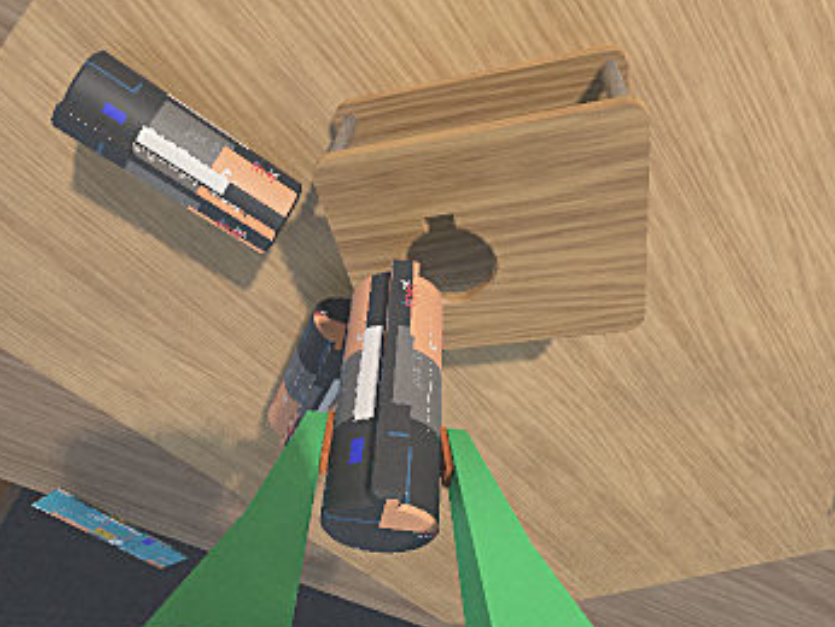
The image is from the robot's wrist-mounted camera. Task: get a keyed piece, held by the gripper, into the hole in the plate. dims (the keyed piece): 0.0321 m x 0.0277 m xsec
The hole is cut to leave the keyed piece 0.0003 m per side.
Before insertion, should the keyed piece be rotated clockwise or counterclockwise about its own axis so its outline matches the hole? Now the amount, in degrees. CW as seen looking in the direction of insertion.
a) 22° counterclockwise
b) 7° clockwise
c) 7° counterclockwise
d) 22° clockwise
a

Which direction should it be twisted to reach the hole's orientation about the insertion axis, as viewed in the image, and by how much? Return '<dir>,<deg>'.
counterclockwise,22

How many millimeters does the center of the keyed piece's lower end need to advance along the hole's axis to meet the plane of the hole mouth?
14 mm

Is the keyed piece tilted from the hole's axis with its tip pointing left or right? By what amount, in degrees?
left, 3°

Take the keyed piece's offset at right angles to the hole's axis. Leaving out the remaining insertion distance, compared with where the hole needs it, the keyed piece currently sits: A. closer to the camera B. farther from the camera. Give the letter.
B

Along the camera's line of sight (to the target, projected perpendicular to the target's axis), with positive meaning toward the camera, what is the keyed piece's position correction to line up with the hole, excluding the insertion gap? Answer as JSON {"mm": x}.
{"mm": 4}

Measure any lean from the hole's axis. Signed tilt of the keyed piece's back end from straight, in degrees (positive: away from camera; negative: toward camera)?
+5°

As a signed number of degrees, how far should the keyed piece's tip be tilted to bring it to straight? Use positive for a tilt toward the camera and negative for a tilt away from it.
-5°

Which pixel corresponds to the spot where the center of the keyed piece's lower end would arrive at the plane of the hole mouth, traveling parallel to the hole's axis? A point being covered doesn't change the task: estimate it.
[401, 273]

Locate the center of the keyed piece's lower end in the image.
[397, 302]

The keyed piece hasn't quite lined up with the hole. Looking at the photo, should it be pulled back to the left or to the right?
It should be pulled back to the right.

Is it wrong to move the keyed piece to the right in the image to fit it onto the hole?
No

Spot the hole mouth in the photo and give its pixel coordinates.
[449, 267]

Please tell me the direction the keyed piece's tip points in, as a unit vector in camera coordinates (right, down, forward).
[0.06, -0.77, 0.64]
